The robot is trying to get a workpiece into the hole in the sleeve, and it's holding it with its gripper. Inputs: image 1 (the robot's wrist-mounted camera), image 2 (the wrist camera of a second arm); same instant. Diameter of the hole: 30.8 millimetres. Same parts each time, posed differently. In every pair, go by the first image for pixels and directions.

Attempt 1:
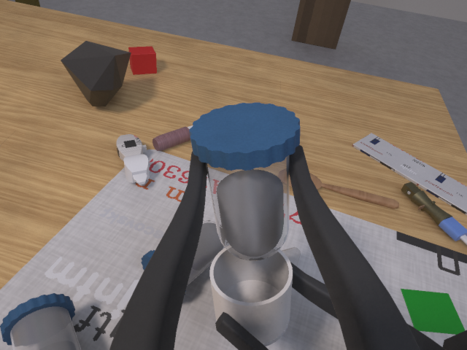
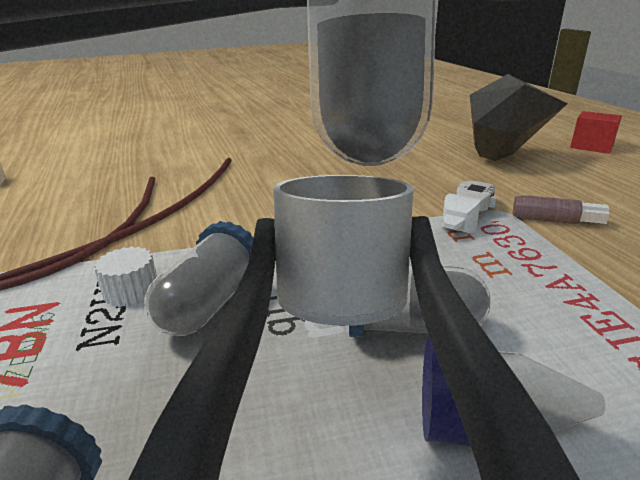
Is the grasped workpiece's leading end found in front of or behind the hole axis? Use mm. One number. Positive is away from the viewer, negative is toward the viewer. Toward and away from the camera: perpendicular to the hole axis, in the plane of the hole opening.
6.9
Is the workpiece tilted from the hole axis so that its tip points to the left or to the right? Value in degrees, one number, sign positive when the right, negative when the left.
2
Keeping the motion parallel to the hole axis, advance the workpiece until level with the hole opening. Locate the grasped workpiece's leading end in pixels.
(255,257)
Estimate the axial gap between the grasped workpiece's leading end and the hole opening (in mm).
5.0 mm

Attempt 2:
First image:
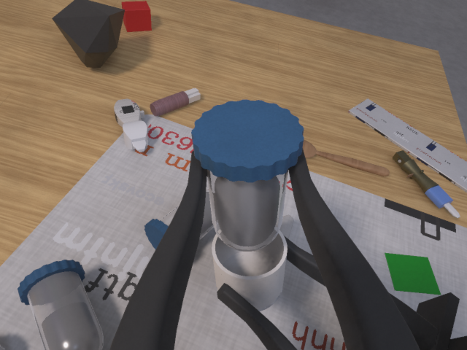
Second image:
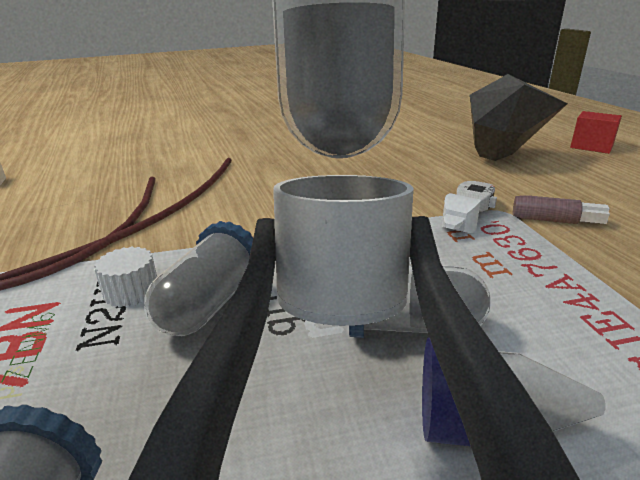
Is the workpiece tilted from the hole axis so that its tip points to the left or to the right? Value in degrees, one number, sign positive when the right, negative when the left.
-1
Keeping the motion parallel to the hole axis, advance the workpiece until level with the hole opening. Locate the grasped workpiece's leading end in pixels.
(247,246)
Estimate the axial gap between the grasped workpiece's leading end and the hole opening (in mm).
7.2 mm

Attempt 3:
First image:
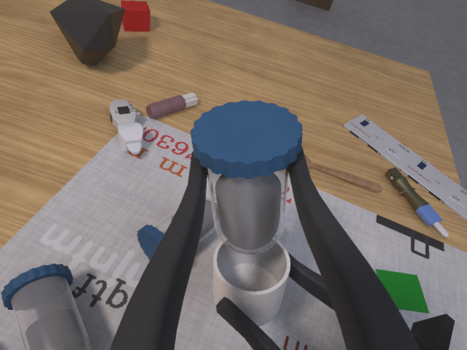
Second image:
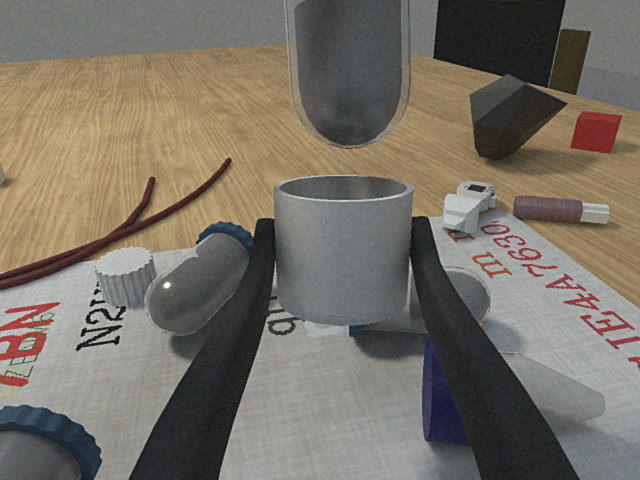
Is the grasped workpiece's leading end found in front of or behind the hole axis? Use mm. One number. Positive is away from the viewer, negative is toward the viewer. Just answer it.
3.5
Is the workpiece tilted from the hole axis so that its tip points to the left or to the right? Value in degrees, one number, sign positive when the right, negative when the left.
5
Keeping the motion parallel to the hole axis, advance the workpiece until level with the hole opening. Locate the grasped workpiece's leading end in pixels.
(248,252)
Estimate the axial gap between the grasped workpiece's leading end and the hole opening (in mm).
8.8 mm

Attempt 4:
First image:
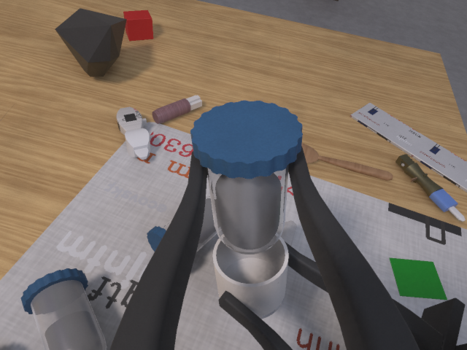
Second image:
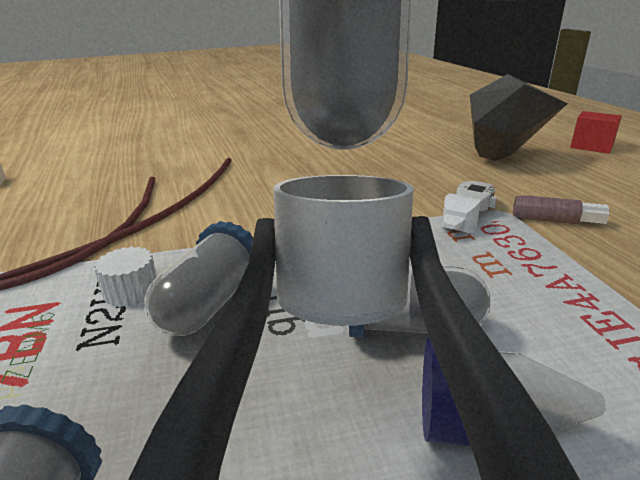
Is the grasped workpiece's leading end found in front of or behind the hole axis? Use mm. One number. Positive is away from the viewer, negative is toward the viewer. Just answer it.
0.0
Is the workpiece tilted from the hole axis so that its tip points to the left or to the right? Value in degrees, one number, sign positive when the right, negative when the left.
0
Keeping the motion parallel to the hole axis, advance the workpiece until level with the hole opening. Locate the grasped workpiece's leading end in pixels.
(250,253)
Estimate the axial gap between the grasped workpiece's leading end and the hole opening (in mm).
9.2 mm
